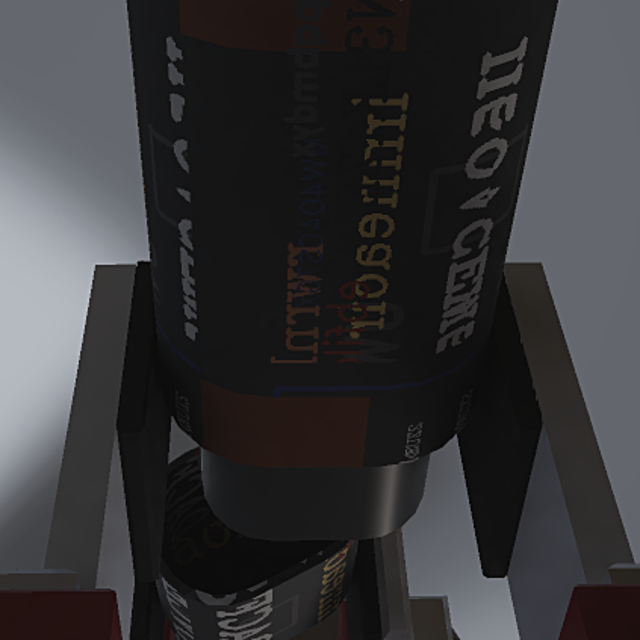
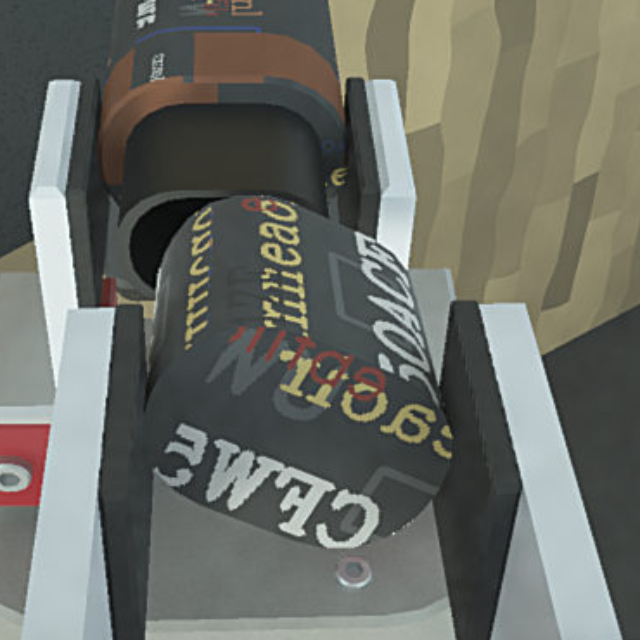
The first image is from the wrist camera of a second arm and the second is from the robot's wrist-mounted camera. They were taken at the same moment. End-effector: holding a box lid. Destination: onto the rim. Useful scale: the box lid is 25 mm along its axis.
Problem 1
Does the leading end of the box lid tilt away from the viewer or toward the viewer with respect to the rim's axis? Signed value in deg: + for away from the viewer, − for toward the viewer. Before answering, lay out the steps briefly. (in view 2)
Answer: If it were straight, the box lid would be seen about 42° from end-on
It's seen about 30° from end-on
Its tail end leans 42 - 30 = 12° toward the viewer, so its leading end points away from the viewer
Final answer: 12
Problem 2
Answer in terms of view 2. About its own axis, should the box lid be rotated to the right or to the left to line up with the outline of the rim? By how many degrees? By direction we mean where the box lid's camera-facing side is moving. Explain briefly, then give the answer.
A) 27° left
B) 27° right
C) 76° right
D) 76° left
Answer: Across its leading end, its midline runs from [169, 243] to [400, 343]
Matched to the rim, that would run from [157, 295] to [416, 294]
So it's rolled about 27° to the right
Final answer: A
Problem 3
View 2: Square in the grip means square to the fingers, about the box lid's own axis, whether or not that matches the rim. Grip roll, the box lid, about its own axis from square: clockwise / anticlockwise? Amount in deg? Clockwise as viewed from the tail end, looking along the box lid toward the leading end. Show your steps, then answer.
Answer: Across its leading end, its midline runs from [169, 243] to [400, 343]
Square in the fingers, that would run from [157, 295] to [416, 294]
So it's rolled about 27° clockwise
Final answer: clockwise, 27°
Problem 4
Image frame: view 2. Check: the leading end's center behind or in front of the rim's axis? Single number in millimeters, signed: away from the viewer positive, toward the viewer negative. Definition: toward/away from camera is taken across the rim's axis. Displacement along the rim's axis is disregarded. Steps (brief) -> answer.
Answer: Leading end at [287, 294], rim at [224, 249]
Gap along the axis ≈ 11.6 mm
Pushed straight on, it lands at [282, 223]
Its miss has a component of 23.9 px toward the viewer
Scale that way ≈ 7.17 px/mm
Offset = 23.9 / 7.17 = 3.3 mm
Final answer: -3.3
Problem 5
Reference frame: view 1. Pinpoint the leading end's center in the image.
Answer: [254, 503]
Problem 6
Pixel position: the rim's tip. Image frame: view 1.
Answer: [313, 471]
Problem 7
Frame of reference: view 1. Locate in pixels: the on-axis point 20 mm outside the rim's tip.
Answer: [307, 569]
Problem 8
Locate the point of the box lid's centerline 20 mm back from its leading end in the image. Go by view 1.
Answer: [256, 561]
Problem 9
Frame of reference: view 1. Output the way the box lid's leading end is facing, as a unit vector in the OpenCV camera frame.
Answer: [0.00, -0.61, -0.79]
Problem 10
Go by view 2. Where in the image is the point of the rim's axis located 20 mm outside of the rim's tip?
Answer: [225, 381]
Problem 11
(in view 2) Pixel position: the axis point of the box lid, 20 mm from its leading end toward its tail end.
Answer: [296, 410]
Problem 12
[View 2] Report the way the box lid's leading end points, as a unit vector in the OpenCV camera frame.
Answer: [-0.03, -0.44, 0.90]
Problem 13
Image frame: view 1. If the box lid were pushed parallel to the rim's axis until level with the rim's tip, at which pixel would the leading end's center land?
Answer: [253, 443]
